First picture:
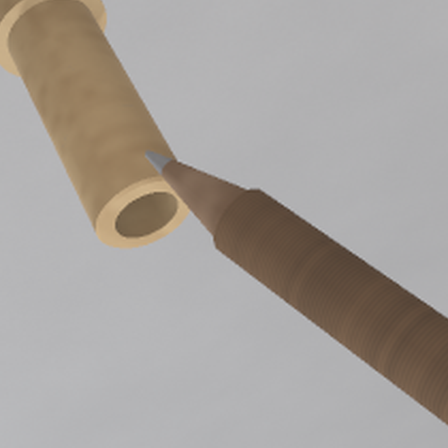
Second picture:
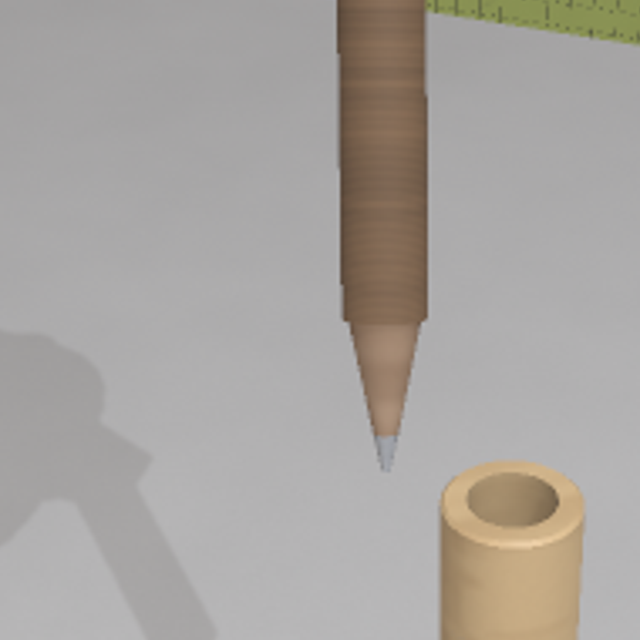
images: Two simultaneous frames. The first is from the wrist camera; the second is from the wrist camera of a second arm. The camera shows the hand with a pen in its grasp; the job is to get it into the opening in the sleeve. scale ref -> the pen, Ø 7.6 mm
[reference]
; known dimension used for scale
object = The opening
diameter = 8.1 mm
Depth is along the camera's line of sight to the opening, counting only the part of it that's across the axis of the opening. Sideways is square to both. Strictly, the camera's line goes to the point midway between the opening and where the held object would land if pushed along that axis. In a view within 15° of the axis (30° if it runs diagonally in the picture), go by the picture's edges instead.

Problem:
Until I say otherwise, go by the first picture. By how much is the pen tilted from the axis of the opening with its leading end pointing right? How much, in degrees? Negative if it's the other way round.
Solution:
-20.6
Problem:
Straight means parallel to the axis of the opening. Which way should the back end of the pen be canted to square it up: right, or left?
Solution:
It should be canted left.
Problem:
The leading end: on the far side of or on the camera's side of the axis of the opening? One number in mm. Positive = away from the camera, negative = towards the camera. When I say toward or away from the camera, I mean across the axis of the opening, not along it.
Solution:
-11
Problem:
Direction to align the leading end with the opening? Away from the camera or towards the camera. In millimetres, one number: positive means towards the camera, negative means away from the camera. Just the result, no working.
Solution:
-11
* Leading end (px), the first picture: [147, 153]
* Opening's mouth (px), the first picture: [146, 215]
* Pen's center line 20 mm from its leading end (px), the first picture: [285, 252]
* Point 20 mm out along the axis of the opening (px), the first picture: [221, 357]
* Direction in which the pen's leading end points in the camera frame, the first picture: [-0.60, -0.44, 0.67]
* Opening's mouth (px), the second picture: [512, 499]
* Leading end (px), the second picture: [386, 471]
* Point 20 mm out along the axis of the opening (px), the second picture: [518, 303]
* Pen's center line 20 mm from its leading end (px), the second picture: [384, 250]
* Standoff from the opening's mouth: 0 mm
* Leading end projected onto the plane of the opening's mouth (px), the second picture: [386, 473]
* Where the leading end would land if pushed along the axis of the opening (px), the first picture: [146, 151]
